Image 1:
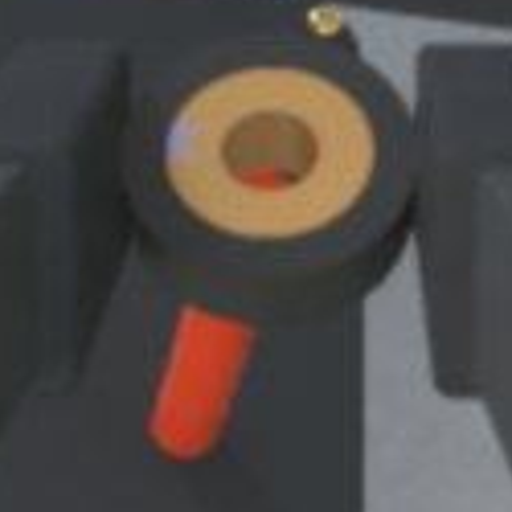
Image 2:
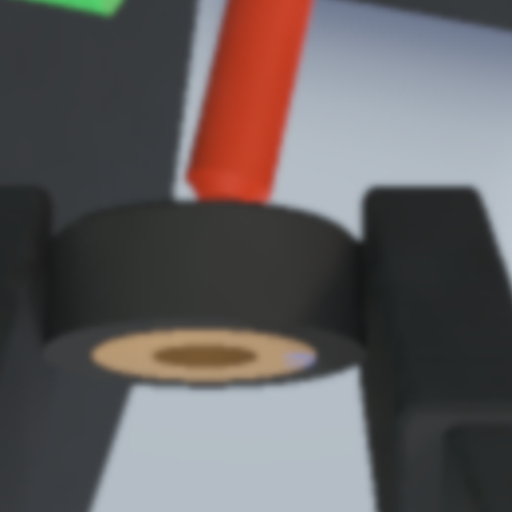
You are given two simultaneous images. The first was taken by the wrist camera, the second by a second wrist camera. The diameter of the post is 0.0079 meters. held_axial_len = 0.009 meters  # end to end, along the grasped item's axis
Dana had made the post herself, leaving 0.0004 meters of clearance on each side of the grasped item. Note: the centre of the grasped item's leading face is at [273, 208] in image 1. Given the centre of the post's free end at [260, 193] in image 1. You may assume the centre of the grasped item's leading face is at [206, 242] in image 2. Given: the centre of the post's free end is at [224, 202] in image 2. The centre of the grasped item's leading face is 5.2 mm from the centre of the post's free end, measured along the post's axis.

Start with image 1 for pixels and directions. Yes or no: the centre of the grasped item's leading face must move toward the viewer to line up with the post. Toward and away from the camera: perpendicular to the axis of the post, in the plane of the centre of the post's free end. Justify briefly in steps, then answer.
Image 1: leading end at [273, 208], post at [260, 193]
Image 2: leading end at [206, 242], post at [224, 202]
Let g be the gap along the axis, d the offset away from image 1's camera, and s the offset to the right in image 1
s ≈ 1.5 mm
In image 1 it looks -1.0 mm out along the axis: 0.57 g + 0.82 d - 0.01 s = -1.0
In image 2 it looks 3.6 mm out along the axis: 0.96 g + 0.28 d - 0.04 s = 3.6
Solving: g = 5.2 mm, d = -4.8 mm
=> no

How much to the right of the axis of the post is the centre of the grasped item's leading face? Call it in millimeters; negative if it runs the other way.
1.5
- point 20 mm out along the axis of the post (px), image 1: [300, 68]
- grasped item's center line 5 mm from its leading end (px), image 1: [271, 178]
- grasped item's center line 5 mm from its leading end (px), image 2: [205, 302]
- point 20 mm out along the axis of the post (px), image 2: [172, 433]
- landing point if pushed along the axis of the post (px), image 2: [219, 183]
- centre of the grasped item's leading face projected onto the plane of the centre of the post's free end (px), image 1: [263, 238]

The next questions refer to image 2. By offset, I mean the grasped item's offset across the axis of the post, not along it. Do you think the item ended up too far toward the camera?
Yes
